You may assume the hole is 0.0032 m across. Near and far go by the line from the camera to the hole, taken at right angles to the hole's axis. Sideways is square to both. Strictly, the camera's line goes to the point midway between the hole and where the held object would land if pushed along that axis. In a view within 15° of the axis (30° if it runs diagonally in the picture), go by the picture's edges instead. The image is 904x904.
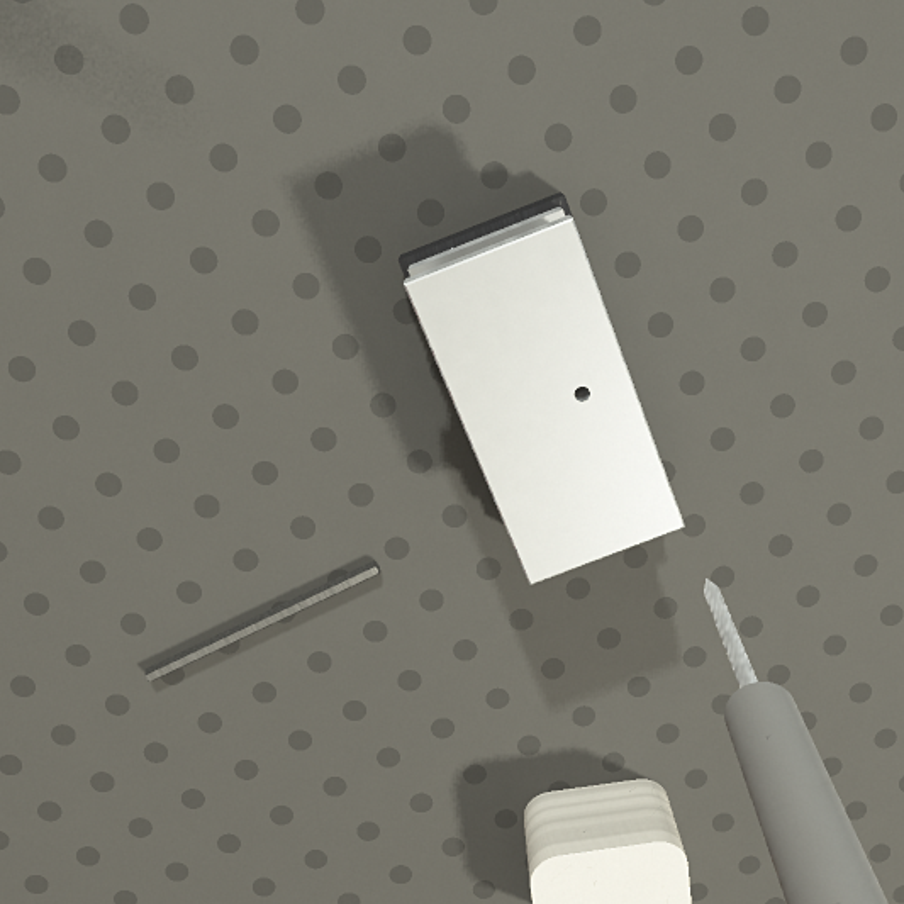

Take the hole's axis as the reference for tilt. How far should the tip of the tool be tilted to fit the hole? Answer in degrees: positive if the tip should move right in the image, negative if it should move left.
-4°
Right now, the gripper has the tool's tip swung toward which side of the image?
Right
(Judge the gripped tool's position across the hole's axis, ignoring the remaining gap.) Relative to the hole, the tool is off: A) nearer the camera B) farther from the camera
B
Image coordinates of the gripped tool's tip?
(707, 579)
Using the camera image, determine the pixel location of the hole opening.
(582, 394)
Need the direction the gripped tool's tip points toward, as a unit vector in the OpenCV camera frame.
[0.00, -0.28, 0.96]
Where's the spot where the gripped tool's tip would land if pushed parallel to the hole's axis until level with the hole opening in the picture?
(614, 409)
